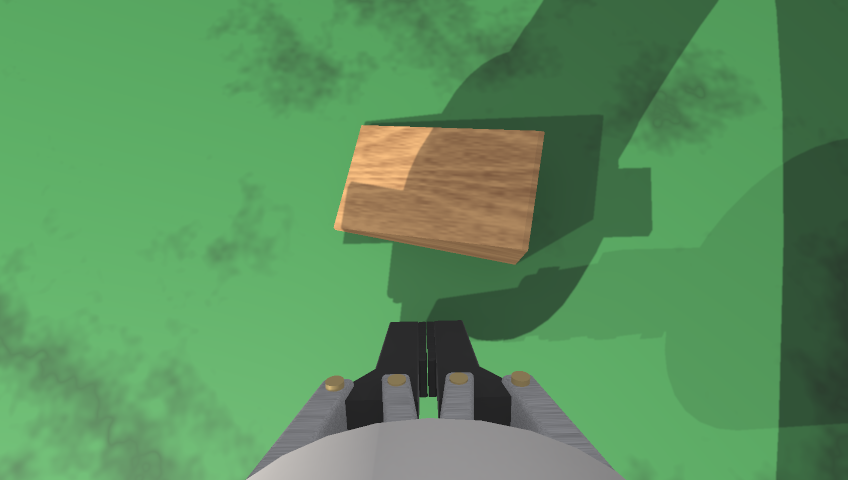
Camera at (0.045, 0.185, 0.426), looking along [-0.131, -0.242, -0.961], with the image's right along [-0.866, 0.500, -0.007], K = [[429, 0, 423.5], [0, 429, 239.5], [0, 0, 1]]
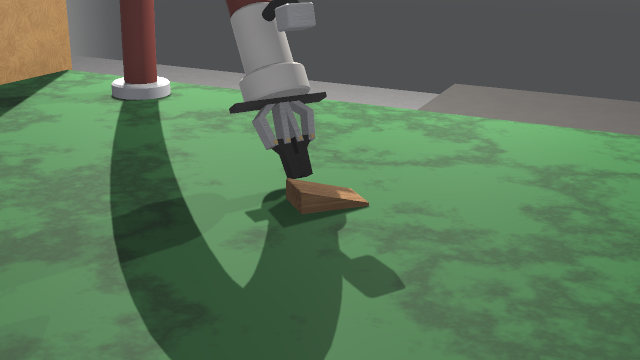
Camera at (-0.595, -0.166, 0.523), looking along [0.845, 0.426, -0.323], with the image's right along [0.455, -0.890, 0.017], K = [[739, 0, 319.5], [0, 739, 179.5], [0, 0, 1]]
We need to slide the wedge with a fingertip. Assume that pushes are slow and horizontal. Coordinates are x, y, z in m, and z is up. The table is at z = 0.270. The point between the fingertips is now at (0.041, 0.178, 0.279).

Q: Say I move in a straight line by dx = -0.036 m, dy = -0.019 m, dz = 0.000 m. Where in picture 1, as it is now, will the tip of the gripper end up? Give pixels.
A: (486, 238)

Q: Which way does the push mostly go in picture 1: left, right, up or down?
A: up

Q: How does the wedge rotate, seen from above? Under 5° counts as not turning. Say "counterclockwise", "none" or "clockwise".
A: counterclockwise

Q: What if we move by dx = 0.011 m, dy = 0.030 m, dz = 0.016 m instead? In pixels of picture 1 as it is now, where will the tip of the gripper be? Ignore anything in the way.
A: (445, 449)

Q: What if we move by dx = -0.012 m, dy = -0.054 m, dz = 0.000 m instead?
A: (382, 190)

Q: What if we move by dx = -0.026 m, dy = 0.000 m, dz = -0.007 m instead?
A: (489, 301)
